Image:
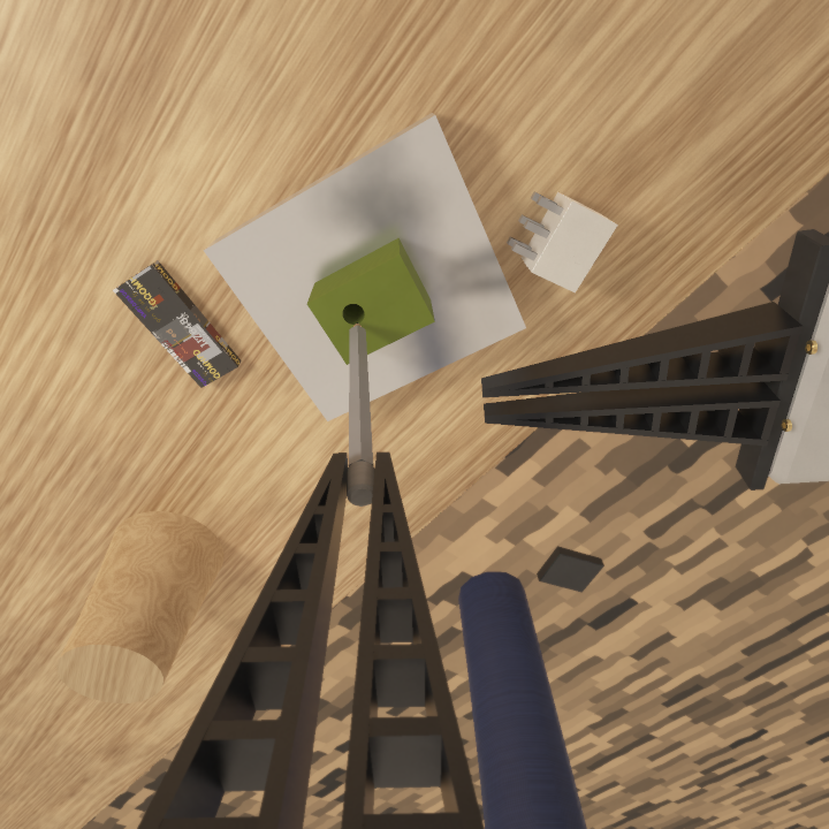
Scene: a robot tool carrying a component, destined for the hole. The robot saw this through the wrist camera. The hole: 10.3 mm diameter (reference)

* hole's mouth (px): (353, 314)
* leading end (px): (357, 323)
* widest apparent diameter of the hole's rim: 22 px
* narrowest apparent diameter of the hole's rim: 21 px
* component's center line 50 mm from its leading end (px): (358, 374)
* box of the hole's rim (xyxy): [342, 303, 364, 324]
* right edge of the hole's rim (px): (364, 316)
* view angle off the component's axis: 23°
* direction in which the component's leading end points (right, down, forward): [-0.10, -0.54, 0.83]
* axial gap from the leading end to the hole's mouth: 0.2 mm
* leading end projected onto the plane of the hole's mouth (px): (357, 323)
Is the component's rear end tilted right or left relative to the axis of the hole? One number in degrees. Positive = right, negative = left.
3
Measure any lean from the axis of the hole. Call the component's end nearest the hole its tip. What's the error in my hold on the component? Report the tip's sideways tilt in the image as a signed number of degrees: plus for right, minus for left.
-3°
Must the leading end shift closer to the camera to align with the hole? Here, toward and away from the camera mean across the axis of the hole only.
yes
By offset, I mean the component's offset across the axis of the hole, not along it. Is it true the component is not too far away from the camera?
No
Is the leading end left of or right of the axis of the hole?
right
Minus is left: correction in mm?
-2.3 mm
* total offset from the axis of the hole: 4.7 mm
